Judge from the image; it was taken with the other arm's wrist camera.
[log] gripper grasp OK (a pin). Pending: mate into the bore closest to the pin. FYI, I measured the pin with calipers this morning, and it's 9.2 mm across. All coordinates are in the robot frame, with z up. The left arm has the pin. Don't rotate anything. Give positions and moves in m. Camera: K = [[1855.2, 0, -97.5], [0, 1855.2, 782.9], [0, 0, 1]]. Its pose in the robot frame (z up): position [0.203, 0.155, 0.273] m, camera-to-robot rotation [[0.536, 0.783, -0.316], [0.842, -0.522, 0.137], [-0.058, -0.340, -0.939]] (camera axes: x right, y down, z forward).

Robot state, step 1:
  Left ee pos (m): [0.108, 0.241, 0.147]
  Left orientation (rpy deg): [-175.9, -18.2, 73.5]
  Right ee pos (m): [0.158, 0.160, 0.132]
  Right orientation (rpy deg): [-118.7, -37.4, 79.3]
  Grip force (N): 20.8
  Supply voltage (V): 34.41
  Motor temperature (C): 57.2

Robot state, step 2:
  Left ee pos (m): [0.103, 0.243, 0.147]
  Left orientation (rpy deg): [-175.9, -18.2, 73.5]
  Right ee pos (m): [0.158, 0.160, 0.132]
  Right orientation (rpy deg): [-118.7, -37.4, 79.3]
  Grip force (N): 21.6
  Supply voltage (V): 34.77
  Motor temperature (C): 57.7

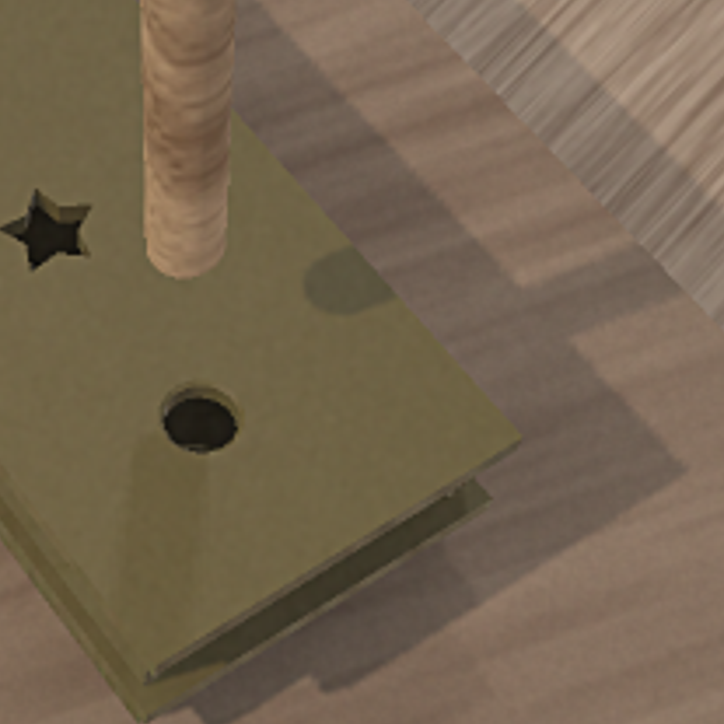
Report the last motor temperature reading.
57.7 C
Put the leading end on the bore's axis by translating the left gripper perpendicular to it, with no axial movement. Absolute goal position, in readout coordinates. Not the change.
[0.113, 0.240, 0.147]
